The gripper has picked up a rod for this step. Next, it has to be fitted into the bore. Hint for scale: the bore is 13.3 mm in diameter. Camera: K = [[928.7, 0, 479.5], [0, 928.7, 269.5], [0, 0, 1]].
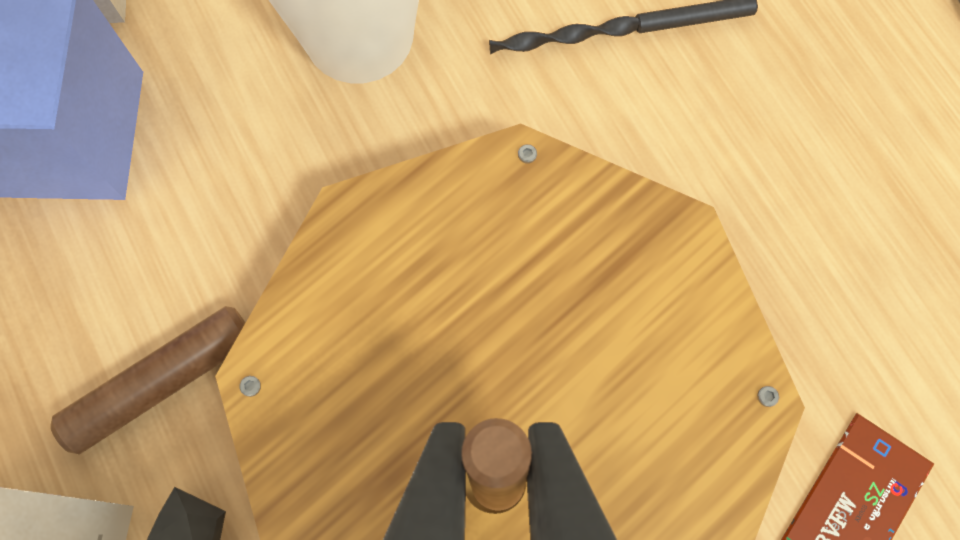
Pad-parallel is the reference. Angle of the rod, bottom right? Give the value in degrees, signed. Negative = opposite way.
+1

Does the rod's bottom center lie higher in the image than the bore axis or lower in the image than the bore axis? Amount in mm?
1 mm lower

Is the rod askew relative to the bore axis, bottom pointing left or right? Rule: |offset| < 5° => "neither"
neither

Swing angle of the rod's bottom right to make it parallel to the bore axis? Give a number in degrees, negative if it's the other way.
-1

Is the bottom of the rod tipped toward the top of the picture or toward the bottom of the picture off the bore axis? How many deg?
2° down

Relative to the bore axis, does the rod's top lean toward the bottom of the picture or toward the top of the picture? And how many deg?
2° up

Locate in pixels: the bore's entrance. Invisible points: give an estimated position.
(494, 480)

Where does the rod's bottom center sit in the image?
(498, 483)

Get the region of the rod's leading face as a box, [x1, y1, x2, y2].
[478, 464, 517, 503]

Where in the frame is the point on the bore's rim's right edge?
(526, 480)

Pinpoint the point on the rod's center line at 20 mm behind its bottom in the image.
(497, 472)

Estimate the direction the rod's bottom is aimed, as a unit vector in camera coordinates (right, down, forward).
[0.02, 0.32, 0.95]
